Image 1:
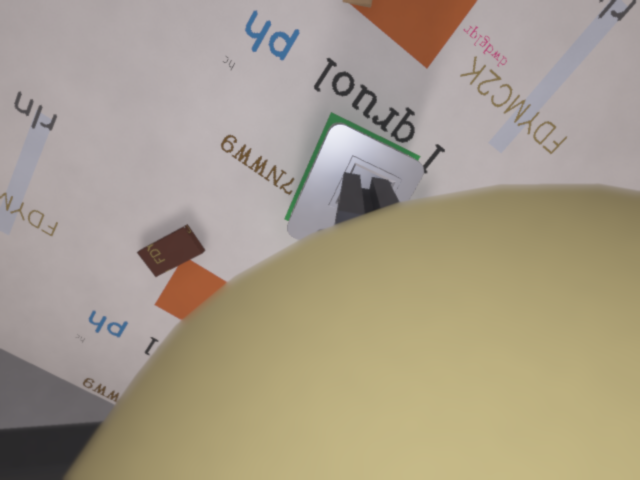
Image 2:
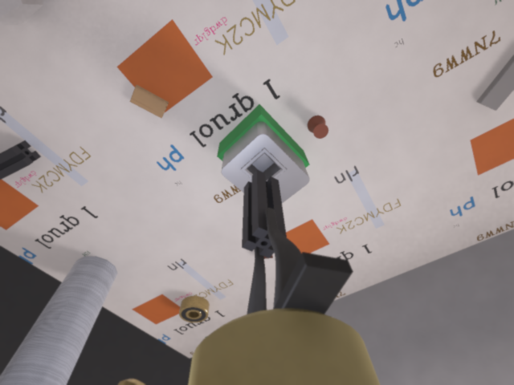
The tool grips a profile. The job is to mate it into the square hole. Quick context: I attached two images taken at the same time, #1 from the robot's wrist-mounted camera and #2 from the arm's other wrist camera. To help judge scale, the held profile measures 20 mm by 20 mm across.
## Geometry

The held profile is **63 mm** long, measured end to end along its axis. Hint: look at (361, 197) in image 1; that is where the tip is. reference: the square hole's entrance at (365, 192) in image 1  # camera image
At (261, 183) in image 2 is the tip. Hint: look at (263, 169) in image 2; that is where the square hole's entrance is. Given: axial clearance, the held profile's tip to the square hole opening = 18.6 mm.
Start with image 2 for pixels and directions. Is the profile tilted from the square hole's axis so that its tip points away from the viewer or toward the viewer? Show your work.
If it were straight, the profile would be seen about 32° from end-on
It's seen about 35° from end-on
Its back end leans 35 - 32 = 3° away from the viewer, so its tip points toward the viewer
Answer: Toward
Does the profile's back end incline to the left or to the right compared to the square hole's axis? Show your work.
Tip at (261, 183)
50 mm back along its center line: (263, 228)
If it were straight, that would be at (265, 225)
The difference has a component of 2.3 px to the left
At about 1.56 px/mm, that's 2.3 / 1.56 = 1.5 mm
Its back end leans asin(1.5 / 50) = 2° that way, so its tip points to the right
Answer: Left
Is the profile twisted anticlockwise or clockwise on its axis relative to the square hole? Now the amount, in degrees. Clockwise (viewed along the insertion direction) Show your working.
Across its tip, its midline runs from (250, 178) to (271, 189)
Matched to the square hole, that would run from (252, 176) to (269, 191)
So it's rolled about 16° anticlockwise
Answer: 16° anticlockwise
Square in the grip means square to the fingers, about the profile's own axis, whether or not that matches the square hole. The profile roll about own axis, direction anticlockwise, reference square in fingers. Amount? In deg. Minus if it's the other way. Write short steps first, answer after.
Across its tip, its midline runs from (250, 178) to (271, 189)
Square in the fingers, that would run from (248, 181) to (273, 186)
So it's rolled about 15° clockwise
Answer: -15
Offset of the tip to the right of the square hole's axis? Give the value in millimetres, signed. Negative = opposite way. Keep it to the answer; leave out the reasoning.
-3.5
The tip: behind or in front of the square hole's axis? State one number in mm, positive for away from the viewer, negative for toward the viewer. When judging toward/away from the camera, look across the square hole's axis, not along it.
2.1
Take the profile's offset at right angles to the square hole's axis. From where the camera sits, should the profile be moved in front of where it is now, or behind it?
in front
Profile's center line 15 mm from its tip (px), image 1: (362, 206)
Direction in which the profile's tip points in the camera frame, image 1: [0.09, -0.35, 0.93]
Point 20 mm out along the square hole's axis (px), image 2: (265, 182)
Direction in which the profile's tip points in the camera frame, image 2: [-0.02, -0.60, 0.80]
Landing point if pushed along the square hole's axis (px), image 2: (259, 172)
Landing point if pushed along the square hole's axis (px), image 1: (358, 188)
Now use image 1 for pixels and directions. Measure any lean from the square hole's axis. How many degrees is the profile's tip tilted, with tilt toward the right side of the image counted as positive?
4°
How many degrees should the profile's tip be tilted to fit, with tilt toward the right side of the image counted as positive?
-4°
